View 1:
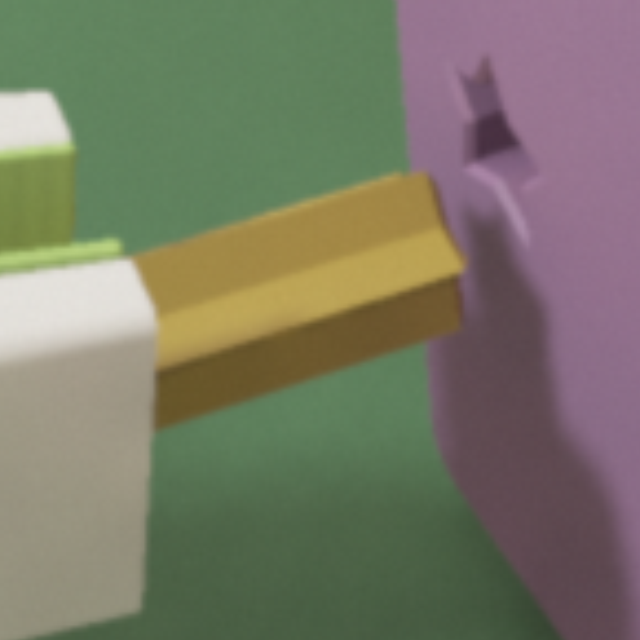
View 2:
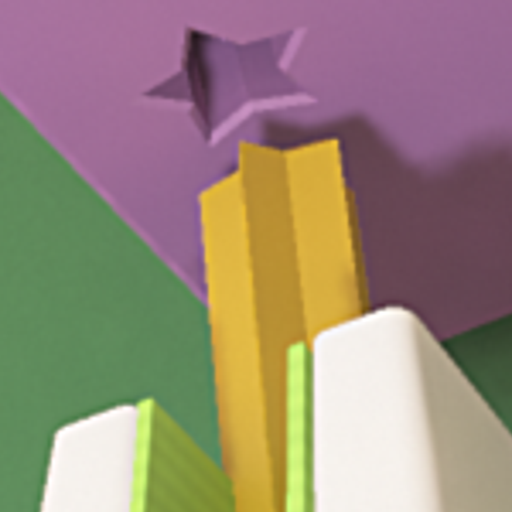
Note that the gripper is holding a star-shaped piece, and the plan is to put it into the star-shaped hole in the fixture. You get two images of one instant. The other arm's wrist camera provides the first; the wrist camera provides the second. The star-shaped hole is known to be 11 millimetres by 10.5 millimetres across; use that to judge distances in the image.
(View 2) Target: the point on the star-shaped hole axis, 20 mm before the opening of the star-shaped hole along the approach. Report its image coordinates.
(291, 348)
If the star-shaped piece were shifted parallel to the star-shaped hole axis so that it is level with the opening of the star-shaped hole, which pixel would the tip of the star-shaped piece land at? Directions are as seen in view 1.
(496, 217)
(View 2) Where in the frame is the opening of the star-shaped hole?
(230, 82)
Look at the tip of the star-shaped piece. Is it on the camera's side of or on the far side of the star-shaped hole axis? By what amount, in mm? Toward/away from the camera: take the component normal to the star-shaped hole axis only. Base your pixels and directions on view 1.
far side, 4 mm
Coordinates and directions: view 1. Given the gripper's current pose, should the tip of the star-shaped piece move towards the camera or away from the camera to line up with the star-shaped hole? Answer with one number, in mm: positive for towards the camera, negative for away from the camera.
4
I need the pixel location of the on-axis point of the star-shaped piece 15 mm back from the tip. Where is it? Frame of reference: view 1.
(200, 317)
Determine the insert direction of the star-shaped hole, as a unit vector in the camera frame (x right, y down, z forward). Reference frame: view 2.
[-0.20, -0.73, 0.65]
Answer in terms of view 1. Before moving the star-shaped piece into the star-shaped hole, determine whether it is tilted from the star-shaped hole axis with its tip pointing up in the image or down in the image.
down
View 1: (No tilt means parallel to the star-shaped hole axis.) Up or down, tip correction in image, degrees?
Up 4°
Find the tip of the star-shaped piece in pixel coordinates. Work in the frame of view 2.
(279, 170)
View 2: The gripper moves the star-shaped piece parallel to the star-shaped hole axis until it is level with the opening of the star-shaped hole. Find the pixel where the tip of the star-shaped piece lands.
(269, 128)
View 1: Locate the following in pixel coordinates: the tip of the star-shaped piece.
(444, 239)
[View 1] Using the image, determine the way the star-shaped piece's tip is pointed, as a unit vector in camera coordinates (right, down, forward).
[0.92, -0.29, 0.26]
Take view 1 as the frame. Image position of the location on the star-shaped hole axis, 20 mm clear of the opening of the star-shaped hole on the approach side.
(170, 269)
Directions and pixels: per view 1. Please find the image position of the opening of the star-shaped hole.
(491, 141)
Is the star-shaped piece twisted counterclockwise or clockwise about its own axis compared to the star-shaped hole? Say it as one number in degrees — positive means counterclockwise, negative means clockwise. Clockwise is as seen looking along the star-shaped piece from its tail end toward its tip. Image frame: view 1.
7
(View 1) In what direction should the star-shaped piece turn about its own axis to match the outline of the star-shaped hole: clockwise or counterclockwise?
clockwise
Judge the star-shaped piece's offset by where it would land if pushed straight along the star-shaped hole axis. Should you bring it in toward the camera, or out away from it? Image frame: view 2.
In toward the camera
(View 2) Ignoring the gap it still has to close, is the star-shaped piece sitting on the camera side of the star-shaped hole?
No
